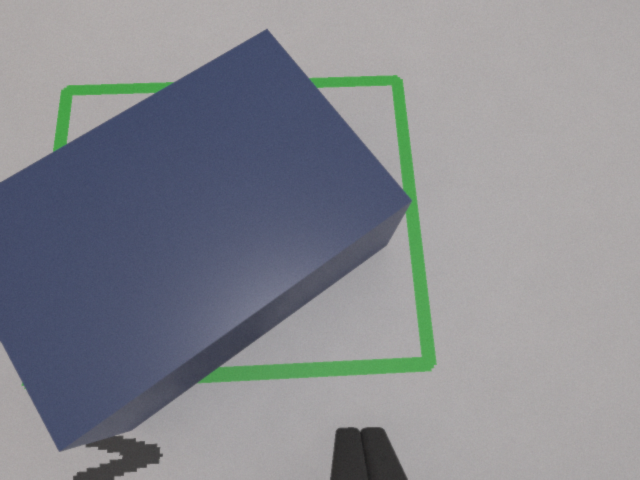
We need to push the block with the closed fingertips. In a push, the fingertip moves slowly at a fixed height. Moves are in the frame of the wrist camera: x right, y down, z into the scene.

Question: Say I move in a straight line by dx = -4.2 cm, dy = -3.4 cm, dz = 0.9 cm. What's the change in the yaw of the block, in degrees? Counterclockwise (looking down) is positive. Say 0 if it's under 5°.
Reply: -21
